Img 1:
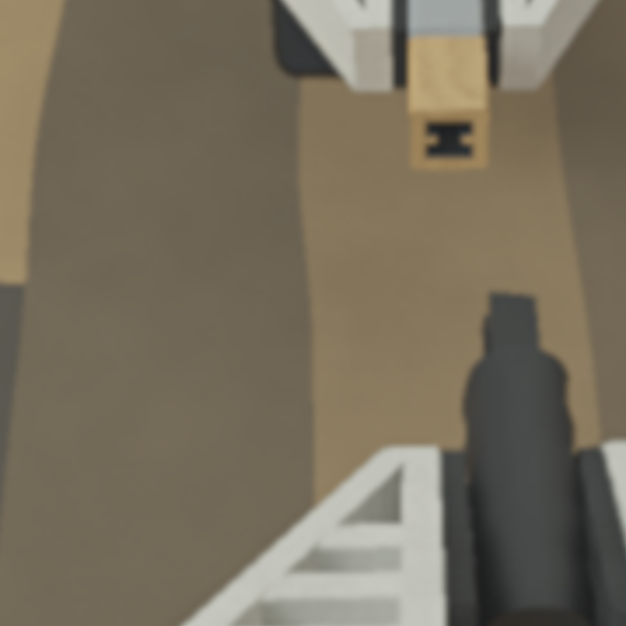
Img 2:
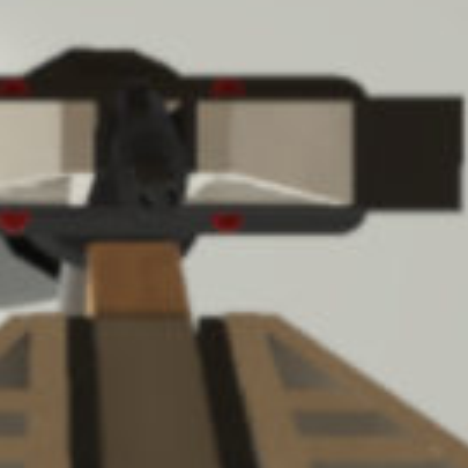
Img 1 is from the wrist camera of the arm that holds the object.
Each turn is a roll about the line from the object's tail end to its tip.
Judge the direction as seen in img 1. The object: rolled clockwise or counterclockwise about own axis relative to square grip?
Clockwise
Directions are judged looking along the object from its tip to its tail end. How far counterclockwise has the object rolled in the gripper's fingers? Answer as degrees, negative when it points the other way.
9
